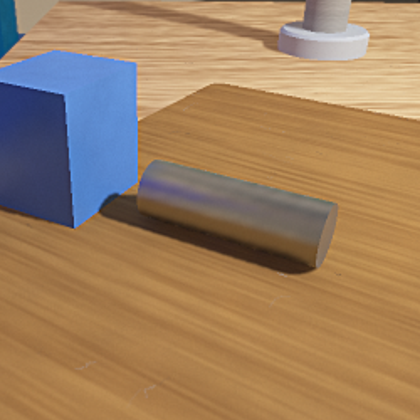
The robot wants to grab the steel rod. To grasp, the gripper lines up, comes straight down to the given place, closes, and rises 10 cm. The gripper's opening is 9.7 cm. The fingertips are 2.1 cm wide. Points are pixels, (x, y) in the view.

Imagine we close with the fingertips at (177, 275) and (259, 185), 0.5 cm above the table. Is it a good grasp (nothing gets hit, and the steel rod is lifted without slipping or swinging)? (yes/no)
yes
